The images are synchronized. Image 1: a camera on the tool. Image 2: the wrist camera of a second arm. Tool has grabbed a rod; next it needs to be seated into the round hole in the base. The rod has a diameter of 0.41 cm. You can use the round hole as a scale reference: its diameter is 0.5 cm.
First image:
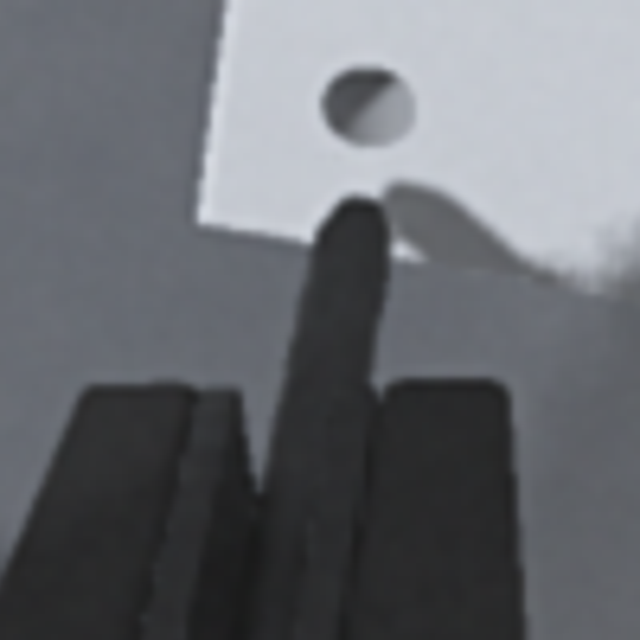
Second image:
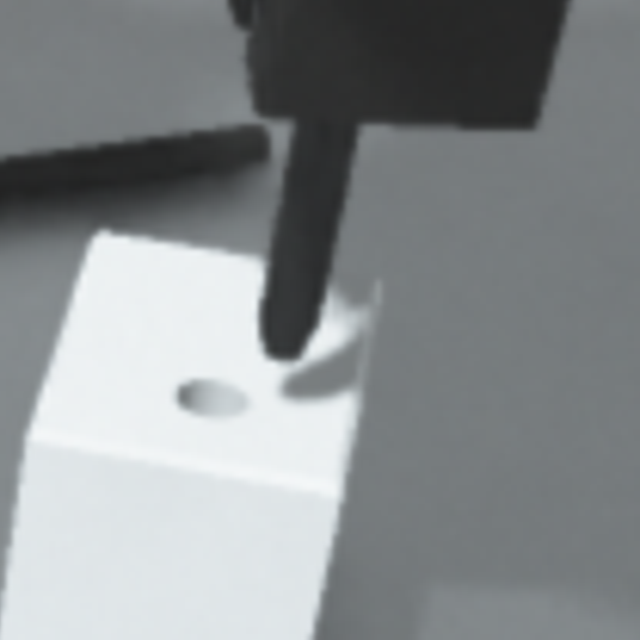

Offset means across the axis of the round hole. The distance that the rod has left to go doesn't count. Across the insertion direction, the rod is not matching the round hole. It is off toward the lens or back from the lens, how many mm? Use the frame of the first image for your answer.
Back from the lens, 3.9 mm.
